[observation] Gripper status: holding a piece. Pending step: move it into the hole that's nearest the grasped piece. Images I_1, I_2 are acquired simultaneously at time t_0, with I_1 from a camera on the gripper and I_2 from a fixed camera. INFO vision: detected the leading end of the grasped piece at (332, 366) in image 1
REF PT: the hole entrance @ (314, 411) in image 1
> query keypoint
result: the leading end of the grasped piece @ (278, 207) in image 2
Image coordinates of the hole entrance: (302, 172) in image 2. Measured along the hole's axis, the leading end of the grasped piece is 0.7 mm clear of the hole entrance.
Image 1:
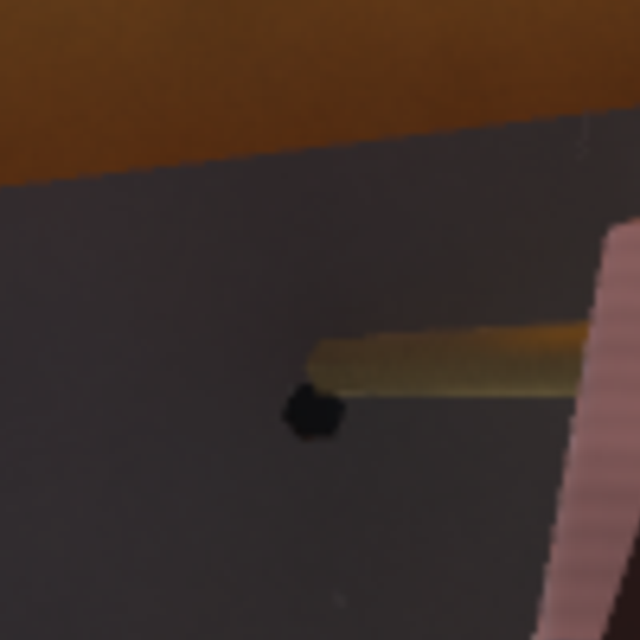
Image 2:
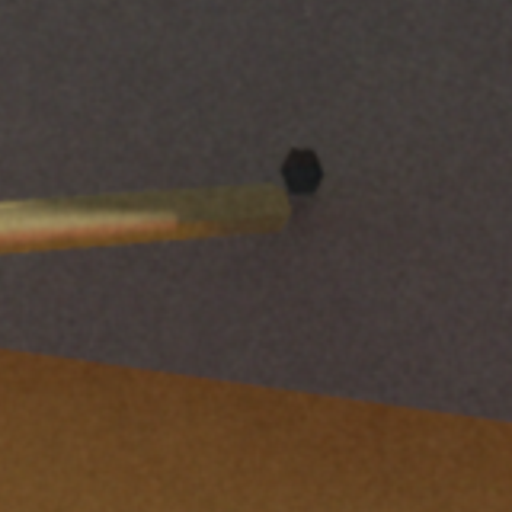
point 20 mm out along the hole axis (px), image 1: (293, 437)
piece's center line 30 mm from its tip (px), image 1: (504, 361)
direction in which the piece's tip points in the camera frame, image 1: [-0.50, 0.03, 0.87]
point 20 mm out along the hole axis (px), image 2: (136, 195)
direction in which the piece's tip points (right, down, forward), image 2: [0.77, -0.08, 0.63]
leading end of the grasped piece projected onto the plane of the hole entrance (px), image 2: (283, 206)
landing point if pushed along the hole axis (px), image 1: (333, 366)

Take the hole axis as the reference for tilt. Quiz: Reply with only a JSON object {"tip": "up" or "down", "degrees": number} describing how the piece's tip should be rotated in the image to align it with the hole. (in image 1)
{"tip": "up", "degrees": 3}

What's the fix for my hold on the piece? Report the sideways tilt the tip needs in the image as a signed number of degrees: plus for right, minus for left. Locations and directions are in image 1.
19°

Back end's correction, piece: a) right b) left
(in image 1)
b

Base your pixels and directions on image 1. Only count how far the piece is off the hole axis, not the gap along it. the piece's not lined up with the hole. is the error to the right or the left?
to the right

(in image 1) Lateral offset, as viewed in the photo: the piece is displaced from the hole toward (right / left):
Right

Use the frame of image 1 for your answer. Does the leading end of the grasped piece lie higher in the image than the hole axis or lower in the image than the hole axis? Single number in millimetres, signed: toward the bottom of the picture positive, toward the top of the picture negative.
-2.8
